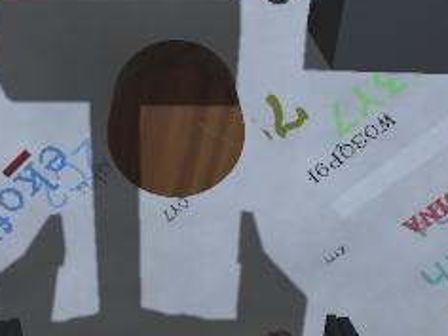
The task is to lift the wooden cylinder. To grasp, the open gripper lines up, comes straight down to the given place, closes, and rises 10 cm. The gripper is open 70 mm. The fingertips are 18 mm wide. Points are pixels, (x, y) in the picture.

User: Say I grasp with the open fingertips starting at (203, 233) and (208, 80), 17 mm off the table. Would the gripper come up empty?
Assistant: Yes.
